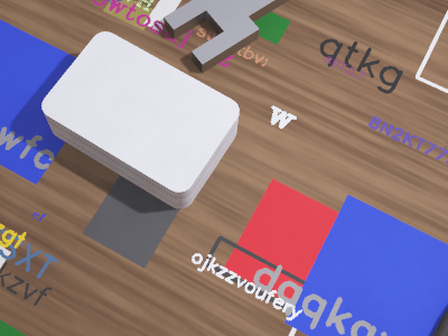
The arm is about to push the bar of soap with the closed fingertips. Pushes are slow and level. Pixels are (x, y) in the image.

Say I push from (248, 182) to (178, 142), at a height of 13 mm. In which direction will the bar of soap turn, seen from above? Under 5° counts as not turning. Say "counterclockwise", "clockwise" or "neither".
neither
